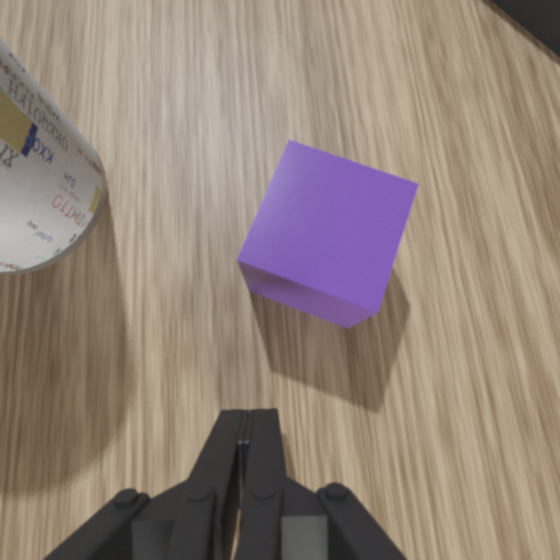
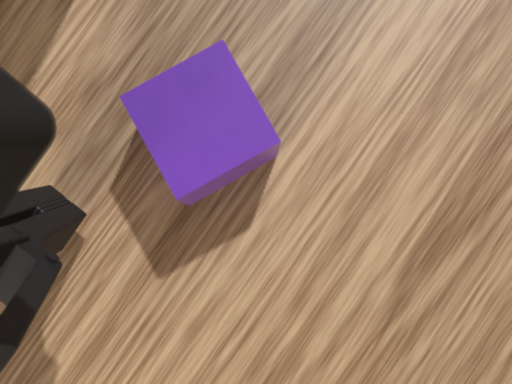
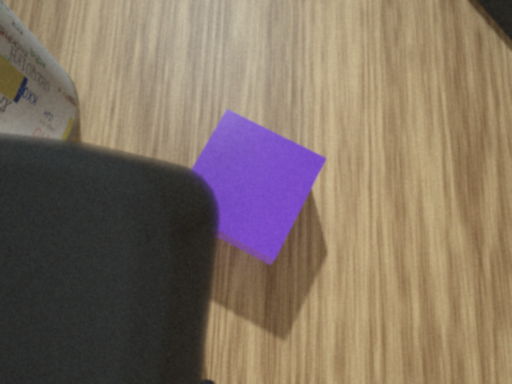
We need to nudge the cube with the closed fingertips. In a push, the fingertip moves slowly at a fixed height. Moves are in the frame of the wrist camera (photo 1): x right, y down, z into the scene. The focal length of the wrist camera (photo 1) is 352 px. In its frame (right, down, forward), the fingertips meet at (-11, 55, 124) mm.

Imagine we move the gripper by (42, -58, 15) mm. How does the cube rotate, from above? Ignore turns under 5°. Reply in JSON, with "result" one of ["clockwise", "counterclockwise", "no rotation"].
{"result": "counterclockwise"}

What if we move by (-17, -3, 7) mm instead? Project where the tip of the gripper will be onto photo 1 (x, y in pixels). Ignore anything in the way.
(205, 422)
